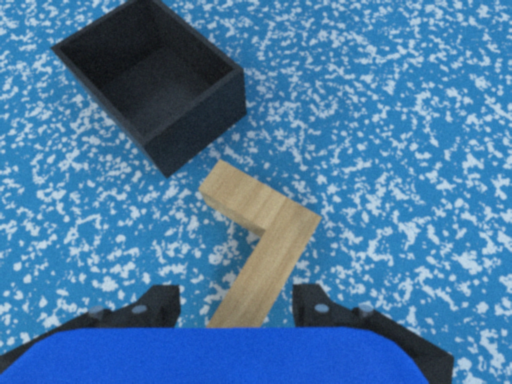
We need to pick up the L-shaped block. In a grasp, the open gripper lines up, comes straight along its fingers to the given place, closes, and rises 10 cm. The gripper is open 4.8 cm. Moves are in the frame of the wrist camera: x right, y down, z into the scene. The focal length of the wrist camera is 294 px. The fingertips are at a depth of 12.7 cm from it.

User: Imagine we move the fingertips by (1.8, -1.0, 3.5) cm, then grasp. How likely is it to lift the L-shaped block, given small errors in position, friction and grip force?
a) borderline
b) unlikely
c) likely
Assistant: c
